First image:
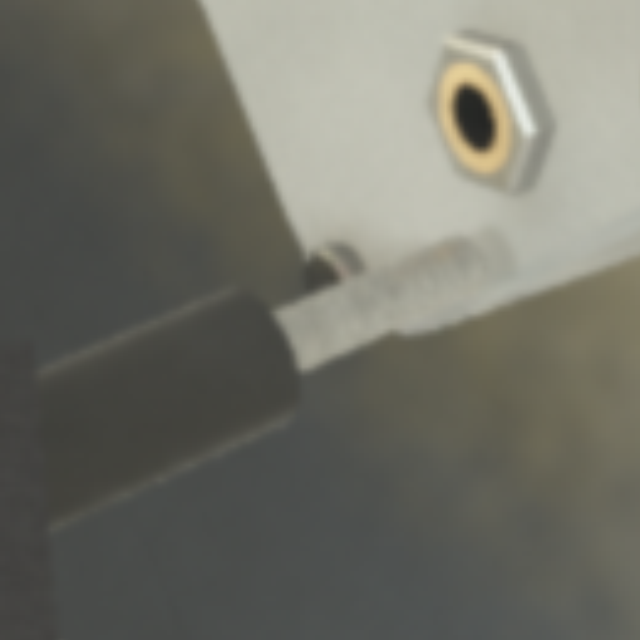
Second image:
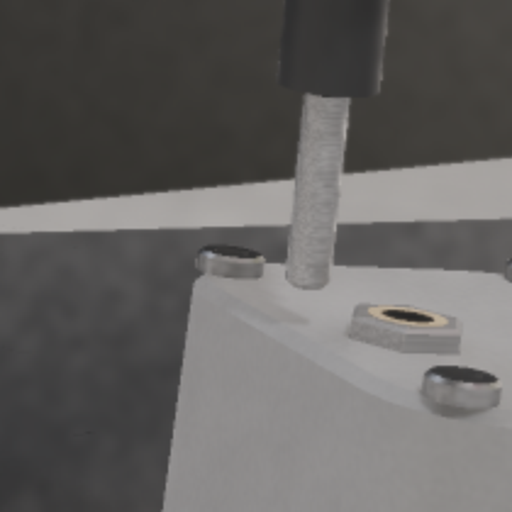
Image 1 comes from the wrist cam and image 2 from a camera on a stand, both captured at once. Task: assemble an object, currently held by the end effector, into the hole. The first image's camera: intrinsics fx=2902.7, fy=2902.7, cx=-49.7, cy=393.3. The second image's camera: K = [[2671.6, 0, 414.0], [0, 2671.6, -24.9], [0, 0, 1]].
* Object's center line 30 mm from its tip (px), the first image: (98, 426)
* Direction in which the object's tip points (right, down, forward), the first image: [0.83, -0.35, 0.44]
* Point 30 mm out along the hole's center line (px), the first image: (71, 251)
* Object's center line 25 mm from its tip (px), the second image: (336, 7)
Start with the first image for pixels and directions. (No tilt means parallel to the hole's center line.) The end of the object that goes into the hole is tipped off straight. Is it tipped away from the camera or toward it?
away
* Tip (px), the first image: (471, 260)
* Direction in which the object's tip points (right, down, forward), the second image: [-0.11, 0.98, 0.16]
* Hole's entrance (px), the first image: (474, 117)
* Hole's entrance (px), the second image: (407, 316)
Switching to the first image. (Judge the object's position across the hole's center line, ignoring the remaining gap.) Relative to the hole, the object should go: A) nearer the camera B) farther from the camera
A
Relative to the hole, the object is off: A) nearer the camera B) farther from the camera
B
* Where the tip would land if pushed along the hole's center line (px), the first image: (490, 253)
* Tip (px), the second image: (307, 285)
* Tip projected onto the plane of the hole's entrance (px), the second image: (304, 303)
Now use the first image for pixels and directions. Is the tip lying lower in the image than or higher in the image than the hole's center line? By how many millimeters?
Lower, 8.6 mm
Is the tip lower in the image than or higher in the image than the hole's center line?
Lower
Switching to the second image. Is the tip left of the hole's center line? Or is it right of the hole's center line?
Left
